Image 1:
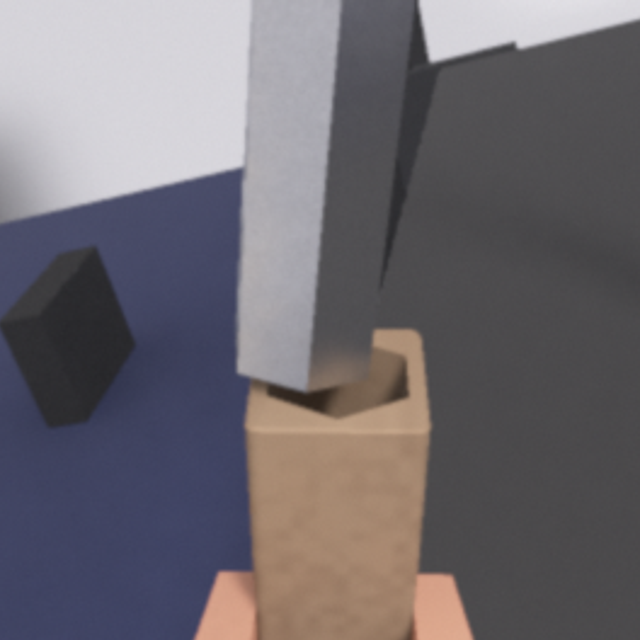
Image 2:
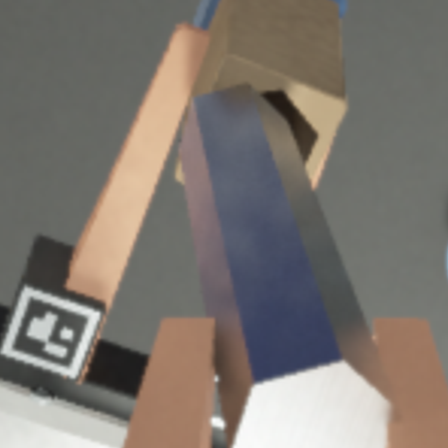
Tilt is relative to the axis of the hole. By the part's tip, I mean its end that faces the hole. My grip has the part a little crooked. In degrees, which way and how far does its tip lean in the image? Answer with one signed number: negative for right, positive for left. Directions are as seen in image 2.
7.2°
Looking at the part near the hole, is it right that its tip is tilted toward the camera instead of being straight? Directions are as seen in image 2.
No
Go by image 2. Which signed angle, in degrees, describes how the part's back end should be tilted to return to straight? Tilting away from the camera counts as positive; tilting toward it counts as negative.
+6.2°
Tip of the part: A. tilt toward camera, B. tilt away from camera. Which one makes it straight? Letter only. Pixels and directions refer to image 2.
A
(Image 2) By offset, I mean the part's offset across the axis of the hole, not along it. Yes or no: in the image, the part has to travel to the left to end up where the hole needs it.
No
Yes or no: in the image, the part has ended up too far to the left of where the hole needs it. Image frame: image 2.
Yes
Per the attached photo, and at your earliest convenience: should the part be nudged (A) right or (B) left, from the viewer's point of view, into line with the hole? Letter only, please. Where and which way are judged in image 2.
A
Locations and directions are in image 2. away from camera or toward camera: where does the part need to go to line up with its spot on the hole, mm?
away from camera, 2 mm
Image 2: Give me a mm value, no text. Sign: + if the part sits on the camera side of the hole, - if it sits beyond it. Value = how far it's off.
2
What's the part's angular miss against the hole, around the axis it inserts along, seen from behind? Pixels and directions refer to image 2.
6.1 degrees counterclockwise
